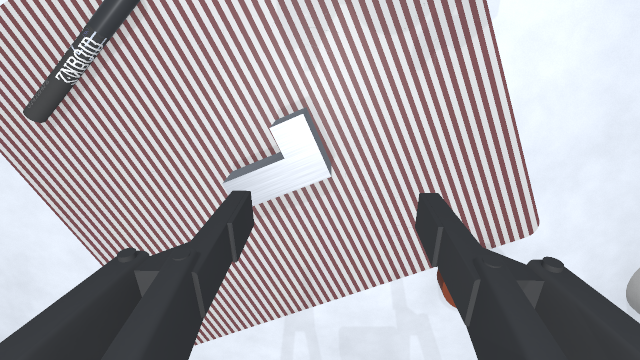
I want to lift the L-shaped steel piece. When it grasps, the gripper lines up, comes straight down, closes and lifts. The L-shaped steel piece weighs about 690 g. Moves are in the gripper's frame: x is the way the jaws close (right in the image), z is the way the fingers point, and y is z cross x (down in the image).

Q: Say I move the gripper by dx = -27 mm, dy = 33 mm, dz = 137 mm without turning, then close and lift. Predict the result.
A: A finger hits the L-shaped steel piece on the way in.

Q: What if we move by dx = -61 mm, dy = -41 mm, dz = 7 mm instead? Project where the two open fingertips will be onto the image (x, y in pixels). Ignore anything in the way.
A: (95, 105) and (264, 105)

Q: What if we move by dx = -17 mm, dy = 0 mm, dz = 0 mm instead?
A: (213, 207) and (375, 209)

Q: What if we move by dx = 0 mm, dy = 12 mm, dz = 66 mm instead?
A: (280, 174) and (389, 175)

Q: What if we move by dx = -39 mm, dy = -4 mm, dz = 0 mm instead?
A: (161, 198) and (322, 201)

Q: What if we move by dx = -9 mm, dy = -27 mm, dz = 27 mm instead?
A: (241, 128) and (388, 129)

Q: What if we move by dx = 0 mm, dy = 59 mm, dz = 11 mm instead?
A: (268, 297) and (398, 301)

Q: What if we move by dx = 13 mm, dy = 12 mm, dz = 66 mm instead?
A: (301, 174) and (410, 176)

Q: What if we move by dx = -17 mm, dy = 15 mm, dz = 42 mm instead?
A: (243, 195) and (364, 197)
